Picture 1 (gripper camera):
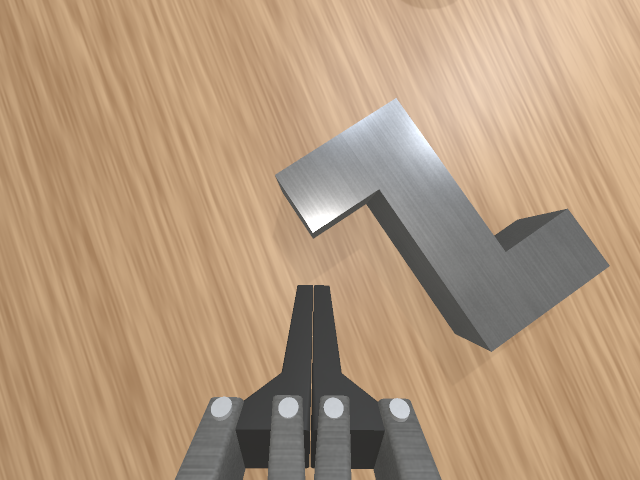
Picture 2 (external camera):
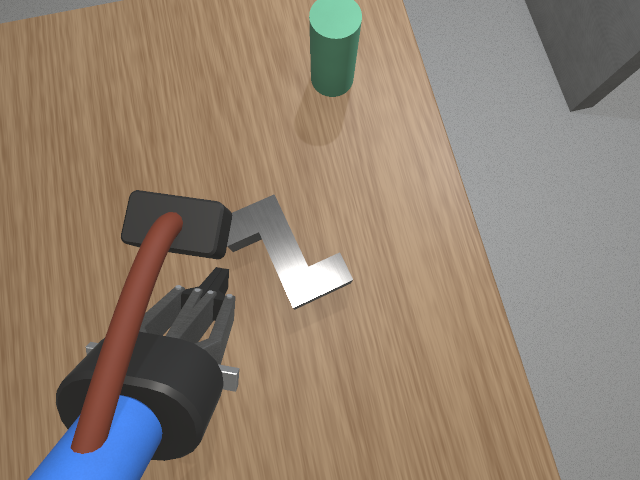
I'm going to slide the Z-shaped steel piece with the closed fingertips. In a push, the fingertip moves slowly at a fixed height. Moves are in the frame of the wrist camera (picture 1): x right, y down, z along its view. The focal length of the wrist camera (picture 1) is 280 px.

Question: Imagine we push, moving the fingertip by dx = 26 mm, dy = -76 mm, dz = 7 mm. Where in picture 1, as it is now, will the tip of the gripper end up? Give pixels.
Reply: (375, 117)

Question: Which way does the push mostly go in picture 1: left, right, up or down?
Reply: up

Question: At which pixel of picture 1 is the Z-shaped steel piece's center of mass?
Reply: (427, 225)

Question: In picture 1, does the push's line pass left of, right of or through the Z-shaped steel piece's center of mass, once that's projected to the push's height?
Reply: Left of it

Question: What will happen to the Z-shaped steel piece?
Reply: It slides, and turns clockwise by about 40° (seen from above).

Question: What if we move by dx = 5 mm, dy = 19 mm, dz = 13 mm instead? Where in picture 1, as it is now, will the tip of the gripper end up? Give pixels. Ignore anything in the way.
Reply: (326, 342)

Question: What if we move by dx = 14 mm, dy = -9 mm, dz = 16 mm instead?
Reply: (345, 276)
